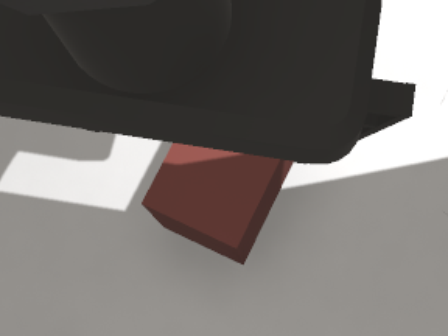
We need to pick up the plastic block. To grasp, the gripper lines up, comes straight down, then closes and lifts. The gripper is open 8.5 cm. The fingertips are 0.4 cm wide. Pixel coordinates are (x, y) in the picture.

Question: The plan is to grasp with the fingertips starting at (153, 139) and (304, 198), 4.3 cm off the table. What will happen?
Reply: It's held firmly, and lifts cleanly.
